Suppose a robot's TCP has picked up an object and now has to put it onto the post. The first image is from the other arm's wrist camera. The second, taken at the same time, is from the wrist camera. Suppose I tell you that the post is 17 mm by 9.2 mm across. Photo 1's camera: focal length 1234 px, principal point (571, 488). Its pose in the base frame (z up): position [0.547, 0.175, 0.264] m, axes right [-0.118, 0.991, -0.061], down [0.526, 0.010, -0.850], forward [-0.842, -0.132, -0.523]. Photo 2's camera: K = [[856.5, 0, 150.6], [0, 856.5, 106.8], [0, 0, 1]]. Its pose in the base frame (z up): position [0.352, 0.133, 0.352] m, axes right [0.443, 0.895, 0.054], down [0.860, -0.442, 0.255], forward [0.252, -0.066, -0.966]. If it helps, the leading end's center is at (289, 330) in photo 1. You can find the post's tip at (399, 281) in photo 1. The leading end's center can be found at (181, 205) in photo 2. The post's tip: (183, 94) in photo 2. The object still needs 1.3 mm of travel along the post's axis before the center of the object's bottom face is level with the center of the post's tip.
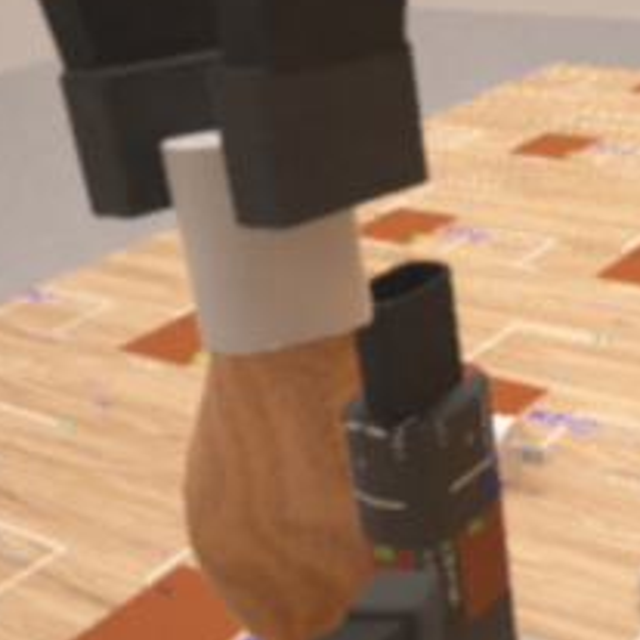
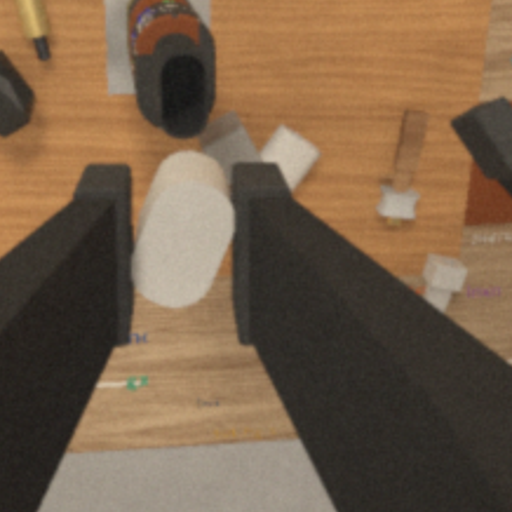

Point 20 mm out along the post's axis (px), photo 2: (195, 124)
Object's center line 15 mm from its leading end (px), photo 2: (182, 228)
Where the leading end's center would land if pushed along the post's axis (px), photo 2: (181, 202)
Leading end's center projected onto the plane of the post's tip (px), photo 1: (290, 339)

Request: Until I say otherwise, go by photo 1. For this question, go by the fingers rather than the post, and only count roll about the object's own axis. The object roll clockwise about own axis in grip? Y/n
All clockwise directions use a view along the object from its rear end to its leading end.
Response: Yes

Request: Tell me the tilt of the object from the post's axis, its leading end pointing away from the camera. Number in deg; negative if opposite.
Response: -8

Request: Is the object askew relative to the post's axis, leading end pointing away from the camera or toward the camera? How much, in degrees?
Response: 8° toward

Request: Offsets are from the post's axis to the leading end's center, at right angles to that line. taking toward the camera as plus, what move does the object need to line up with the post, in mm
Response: -14.5 mm

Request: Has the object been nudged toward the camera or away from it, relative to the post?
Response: Toward it

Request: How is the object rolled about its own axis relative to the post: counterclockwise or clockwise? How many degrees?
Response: 23° clockwise

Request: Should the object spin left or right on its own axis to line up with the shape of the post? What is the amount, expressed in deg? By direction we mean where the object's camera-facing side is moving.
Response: 23° right

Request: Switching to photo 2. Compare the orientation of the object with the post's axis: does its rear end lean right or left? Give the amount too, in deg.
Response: 3° left

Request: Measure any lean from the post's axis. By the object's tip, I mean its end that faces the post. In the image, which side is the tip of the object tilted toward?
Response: Right

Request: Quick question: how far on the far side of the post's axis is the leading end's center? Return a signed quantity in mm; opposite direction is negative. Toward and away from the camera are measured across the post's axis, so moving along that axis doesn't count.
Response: 20.1

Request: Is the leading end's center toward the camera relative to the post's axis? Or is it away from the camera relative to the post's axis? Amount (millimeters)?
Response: 20.1 mm away
